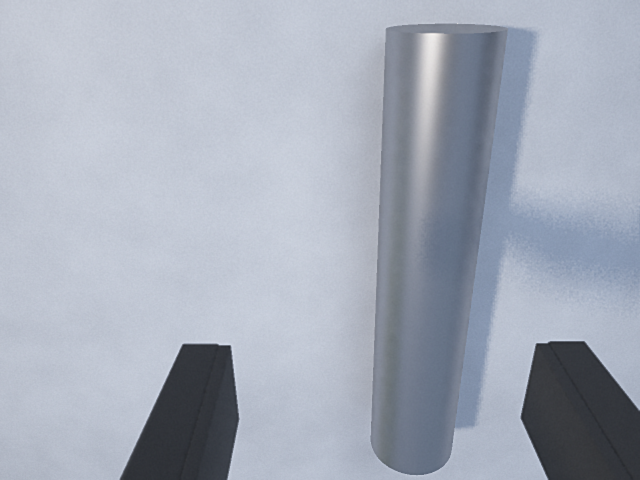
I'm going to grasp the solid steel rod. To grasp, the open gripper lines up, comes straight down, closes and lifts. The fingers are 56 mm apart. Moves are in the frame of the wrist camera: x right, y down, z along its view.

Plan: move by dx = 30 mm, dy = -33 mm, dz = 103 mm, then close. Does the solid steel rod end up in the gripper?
No.

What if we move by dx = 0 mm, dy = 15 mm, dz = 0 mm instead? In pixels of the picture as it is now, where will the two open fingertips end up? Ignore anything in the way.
(235, 460) and (526, 459)

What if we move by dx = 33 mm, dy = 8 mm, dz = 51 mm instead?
(376, 364) and (570, 362)

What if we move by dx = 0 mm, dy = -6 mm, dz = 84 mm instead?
(272, 300) and (431, 299)

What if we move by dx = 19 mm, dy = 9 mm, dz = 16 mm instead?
(332, 402) and (584, 401)

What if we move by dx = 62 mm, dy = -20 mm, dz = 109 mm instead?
(432, 259) and (573, 257)

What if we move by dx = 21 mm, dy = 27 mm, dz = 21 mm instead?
(339, 472) and (580, 471)
